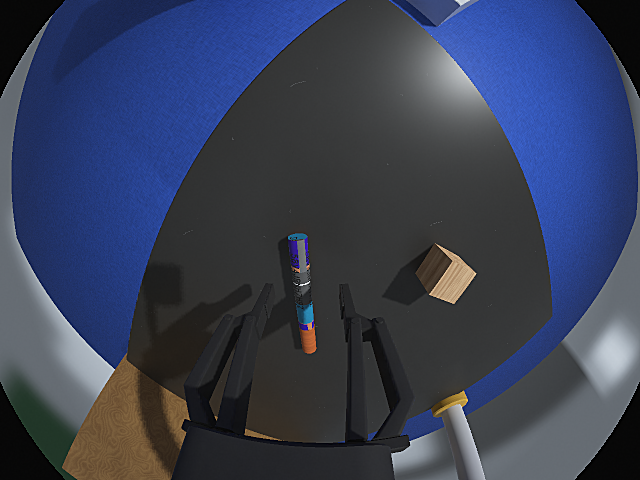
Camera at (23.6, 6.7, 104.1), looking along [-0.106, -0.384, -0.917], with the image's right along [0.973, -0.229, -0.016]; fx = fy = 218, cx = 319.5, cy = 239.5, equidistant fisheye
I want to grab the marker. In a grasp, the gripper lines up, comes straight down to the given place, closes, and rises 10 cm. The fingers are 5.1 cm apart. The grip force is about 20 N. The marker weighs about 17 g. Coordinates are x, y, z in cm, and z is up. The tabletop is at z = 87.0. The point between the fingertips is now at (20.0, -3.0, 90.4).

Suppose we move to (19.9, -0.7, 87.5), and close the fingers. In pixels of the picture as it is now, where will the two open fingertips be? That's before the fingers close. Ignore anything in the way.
(271, 249) and (330, 249)

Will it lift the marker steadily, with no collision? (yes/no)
yes
